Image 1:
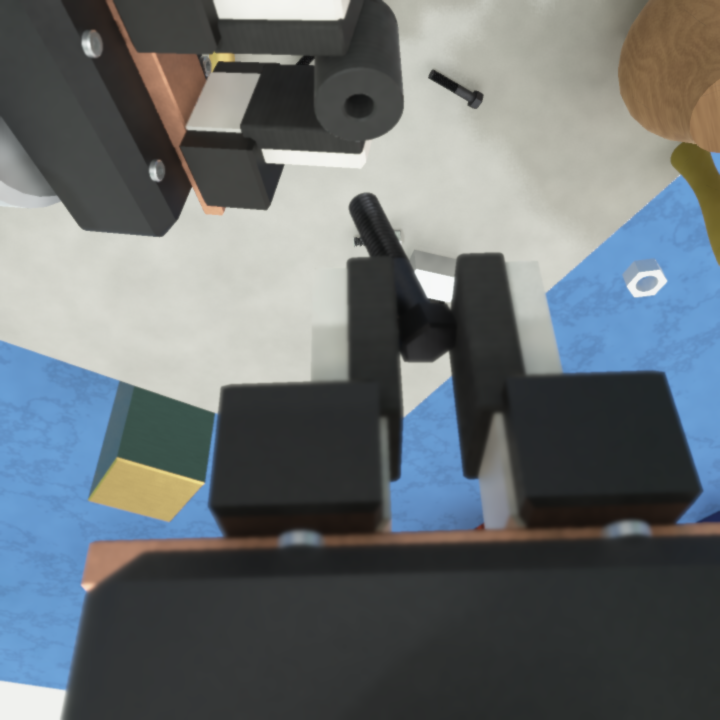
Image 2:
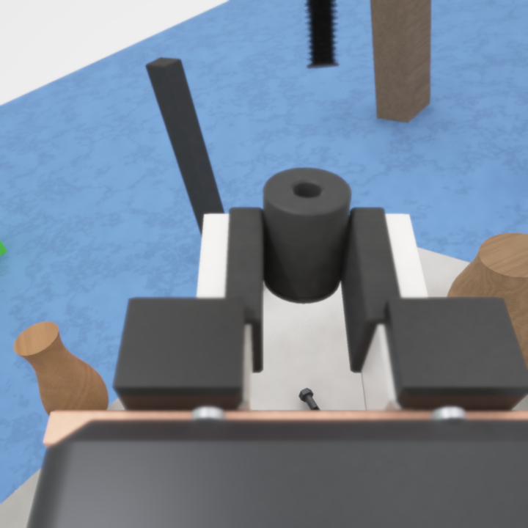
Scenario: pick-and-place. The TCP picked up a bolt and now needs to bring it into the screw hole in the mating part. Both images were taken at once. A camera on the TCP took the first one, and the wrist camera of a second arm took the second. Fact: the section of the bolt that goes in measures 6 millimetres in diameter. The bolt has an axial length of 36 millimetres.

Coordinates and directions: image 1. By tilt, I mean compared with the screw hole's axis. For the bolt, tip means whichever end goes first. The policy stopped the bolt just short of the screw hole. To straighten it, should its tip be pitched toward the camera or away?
Its tip should be pitched toward the camera.
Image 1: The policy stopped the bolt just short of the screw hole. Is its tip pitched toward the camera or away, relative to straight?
Its tip is pitched away from the camera.
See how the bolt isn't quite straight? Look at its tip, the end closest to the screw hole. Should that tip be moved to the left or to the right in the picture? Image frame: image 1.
Right
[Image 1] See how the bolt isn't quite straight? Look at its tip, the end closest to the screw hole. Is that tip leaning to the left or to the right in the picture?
Left
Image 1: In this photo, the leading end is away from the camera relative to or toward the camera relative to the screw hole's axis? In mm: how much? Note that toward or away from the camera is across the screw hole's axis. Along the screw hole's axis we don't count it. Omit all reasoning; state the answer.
1 mm away
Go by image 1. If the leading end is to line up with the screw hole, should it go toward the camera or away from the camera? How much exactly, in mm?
1 mm toward
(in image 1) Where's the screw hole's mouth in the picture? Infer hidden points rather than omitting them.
(359, 107)
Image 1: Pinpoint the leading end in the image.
(362, 204)
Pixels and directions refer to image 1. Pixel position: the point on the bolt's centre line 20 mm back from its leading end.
(398, 278)
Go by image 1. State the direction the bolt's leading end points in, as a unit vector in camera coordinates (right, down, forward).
[-0.30, -0.76, 0.57]
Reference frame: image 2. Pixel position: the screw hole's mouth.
(307, 188)
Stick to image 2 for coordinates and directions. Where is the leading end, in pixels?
(322, 67)
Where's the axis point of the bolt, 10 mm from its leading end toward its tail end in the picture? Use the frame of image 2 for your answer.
(321, 4)
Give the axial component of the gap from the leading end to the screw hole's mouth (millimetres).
25
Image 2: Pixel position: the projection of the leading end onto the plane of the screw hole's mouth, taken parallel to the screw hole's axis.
(313, 188)
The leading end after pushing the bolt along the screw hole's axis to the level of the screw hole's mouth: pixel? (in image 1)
(359, 113)
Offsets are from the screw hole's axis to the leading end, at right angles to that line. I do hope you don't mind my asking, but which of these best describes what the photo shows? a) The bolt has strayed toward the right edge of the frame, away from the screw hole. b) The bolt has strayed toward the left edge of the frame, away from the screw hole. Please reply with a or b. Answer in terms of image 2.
a
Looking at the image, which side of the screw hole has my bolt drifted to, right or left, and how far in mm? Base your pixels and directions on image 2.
Right, 1 mm
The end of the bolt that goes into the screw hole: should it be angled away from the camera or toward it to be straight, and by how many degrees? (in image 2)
Away from the camera, 17°
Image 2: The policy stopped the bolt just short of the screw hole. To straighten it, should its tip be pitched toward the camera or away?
Its tip should be pitched away from the camera.
